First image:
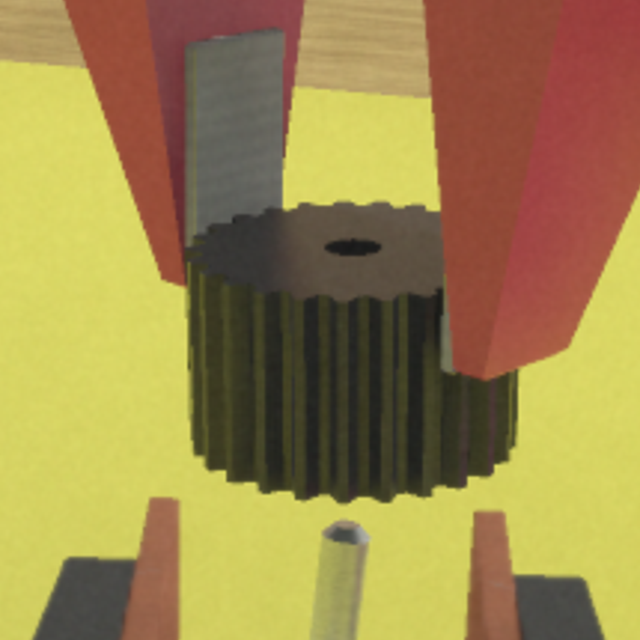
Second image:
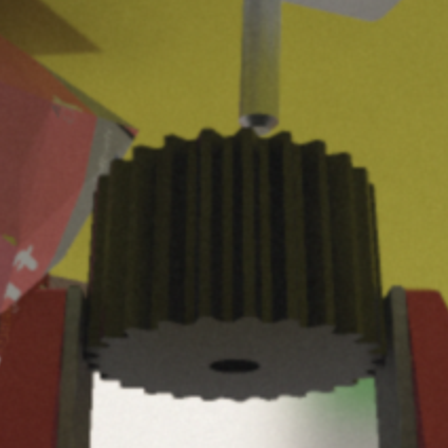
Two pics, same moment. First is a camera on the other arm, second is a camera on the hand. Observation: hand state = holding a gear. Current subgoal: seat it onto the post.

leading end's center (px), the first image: (353, 438)
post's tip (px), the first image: (347, 524)
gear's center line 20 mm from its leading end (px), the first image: (353, 276)
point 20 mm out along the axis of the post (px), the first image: (366, 366)
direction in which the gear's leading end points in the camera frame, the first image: [0.02, 0.92, 0.39]
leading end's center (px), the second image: (233, 201)
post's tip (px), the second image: (258, 131)
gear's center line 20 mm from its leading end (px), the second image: (234, 340)
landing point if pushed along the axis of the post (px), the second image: (236, 116)
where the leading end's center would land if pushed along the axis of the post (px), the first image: (340, 540)
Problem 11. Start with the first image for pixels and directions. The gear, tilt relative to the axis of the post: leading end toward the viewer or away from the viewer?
away
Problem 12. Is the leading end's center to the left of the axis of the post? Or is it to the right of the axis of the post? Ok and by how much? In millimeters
left, 1 mm
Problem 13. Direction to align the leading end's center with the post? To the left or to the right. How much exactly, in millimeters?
right, 1 mm
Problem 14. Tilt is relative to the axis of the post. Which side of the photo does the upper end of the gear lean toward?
The left.
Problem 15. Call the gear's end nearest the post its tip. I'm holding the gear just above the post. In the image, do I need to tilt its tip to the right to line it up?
No
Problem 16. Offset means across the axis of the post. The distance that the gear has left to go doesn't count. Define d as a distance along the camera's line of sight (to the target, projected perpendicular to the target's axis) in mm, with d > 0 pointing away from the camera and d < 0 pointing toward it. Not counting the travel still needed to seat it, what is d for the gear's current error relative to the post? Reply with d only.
-6
